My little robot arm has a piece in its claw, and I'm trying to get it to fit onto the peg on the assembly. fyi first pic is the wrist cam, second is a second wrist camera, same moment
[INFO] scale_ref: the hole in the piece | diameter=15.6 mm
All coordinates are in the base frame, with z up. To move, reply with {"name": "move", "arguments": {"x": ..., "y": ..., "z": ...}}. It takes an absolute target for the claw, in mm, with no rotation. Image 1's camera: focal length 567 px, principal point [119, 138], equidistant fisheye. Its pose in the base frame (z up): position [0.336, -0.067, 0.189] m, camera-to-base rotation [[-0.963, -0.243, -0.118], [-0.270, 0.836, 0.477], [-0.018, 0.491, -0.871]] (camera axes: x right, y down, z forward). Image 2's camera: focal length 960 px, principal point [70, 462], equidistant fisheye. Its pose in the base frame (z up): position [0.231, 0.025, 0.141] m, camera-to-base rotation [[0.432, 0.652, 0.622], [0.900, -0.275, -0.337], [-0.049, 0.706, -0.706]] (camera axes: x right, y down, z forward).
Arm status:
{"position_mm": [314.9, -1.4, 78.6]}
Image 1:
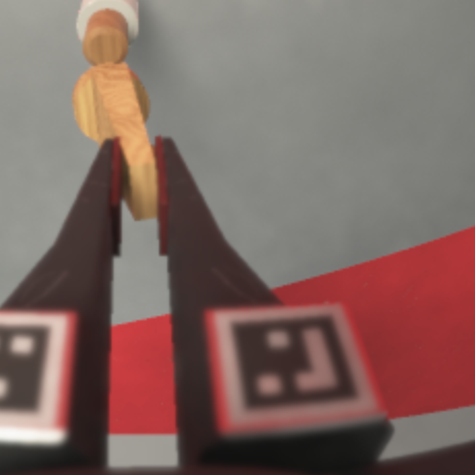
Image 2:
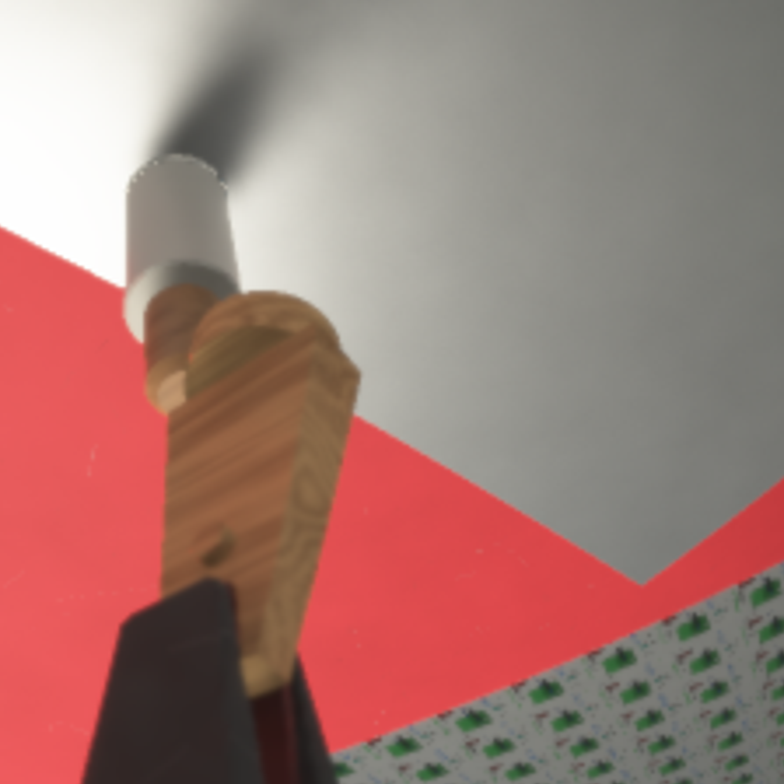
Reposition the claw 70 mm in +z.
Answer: {"name": "move", "arguments": {"x": 314.9, "y": -1.4, "z": 148.6}}
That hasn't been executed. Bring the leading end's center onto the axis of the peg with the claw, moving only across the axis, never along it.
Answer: {"name": "move", "arguments": {"x": 320.0, "y": -15.8, "z": 78.6}}
